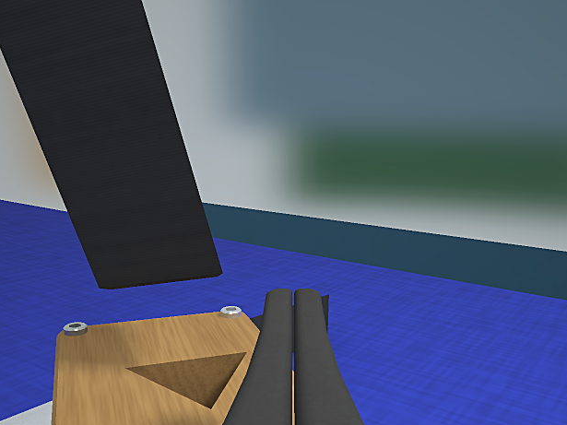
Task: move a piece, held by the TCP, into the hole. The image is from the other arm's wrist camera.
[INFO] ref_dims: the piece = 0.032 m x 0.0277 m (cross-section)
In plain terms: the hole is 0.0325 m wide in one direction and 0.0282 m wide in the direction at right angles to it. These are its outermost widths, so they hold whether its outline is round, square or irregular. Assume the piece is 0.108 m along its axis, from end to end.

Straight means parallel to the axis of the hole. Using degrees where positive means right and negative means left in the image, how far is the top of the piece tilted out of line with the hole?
-14°
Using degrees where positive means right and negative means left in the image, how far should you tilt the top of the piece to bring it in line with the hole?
14°
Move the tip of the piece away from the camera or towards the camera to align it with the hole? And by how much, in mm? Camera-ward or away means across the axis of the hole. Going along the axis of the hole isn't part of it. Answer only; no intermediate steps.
towards, 7 mm
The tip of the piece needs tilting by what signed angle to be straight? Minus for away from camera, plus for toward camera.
+4°
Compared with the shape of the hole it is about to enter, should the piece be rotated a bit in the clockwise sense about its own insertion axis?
Yes
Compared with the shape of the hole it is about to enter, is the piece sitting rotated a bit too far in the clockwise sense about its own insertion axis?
No
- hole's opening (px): (194, 374)
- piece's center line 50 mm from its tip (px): (100, 48)
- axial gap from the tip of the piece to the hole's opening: 26 mm
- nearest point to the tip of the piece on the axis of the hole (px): (189, 275)
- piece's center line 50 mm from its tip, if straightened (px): (161, 43)
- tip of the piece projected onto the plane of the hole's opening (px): (181, 364)
